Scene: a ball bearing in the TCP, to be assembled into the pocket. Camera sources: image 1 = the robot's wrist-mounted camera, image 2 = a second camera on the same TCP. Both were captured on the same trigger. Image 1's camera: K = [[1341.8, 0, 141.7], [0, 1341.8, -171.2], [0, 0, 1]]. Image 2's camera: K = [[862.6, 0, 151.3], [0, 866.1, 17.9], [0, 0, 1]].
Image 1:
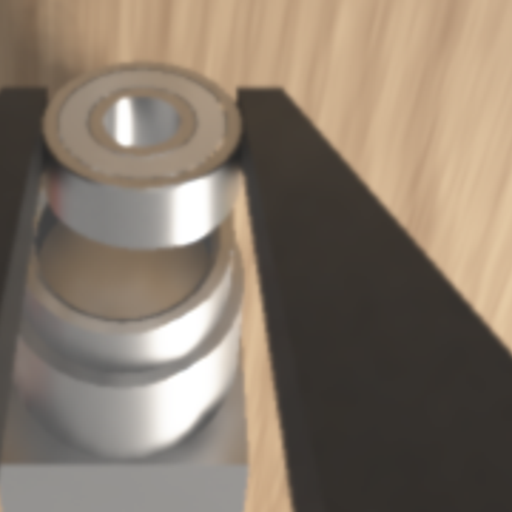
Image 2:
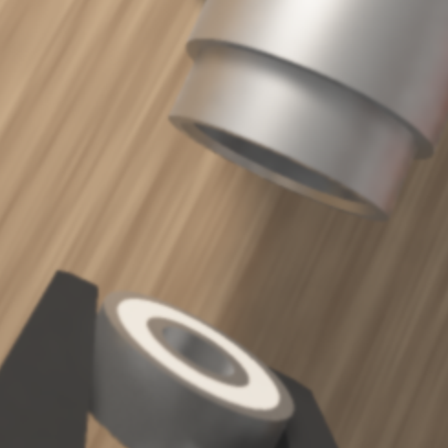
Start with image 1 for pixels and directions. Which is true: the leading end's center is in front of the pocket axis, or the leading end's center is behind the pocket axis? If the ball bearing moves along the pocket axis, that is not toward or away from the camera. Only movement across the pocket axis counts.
in front

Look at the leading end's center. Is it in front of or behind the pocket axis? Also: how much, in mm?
7.5 mm in front

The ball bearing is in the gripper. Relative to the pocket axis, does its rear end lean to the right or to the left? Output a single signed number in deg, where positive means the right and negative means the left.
0

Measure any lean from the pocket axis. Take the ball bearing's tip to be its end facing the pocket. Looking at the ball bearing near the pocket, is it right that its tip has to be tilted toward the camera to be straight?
No

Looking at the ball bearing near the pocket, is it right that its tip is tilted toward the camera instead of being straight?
Yes
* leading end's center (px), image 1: [142, 177]
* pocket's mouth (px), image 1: [123, 232]
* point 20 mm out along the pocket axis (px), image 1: [123, 139]
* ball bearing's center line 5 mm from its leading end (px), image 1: [142, 143]
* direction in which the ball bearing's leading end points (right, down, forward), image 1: [0.00, 0.89, 0.45]
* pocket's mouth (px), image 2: [274, 169]
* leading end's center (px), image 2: [197, 350]
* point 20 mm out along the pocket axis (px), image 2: [207, 323]
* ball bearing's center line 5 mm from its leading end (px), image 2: [176, 391]
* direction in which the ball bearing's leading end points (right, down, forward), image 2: [0.46, -0.89, 0.00]
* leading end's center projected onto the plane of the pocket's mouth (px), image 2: [280, 161]
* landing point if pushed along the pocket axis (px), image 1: [141, 283]

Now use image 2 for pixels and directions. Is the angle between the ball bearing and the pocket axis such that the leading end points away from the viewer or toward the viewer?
toward

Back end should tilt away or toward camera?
toward
